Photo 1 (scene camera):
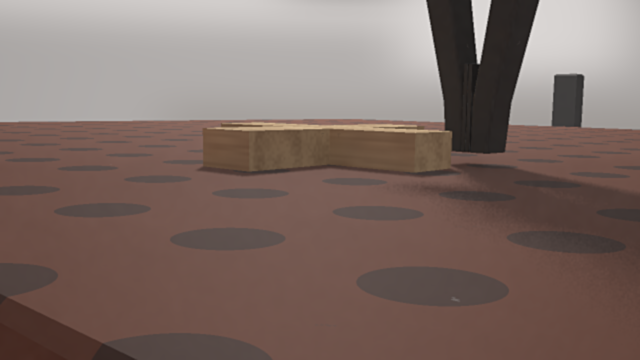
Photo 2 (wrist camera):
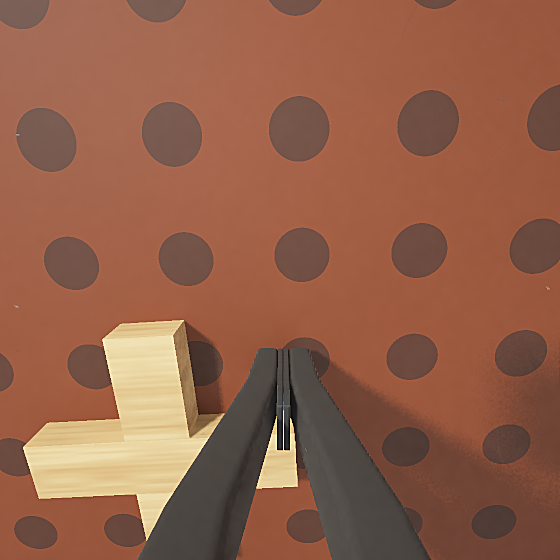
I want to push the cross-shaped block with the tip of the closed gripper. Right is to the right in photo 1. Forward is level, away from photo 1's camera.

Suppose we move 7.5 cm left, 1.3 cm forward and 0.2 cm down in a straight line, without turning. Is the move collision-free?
No.
